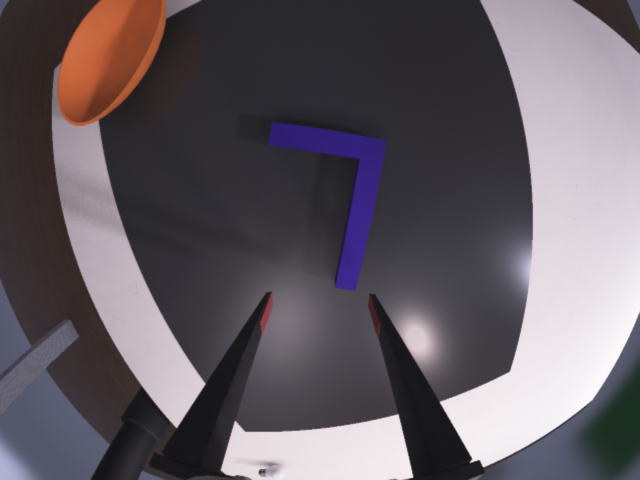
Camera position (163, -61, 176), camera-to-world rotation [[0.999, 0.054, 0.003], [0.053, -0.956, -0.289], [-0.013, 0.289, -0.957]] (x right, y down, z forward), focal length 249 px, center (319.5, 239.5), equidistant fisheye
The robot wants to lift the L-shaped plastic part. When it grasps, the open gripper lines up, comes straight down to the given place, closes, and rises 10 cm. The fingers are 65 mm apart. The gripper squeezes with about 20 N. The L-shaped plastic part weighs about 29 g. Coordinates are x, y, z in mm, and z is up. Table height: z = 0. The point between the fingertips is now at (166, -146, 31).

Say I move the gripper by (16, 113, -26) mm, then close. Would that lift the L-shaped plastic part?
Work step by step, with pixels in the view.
Open fingertips: (305, 127) and (399, 132)
Their height above the table: 5 mm
Way in: a finger hits the L-shaped plastic part at (303, 126).
Answer: No.

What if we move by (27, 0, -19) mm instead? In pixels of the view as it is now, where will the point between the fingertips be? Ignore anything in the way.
(357, 287)

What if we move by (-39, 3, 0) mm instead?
(262, 291)

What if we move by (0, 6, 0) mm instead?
(321, 291)

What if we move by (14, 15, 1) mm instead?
(343, 280)

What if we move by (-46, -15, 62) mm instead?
(227, 375)

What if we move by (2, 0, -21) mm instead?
(324, 285)
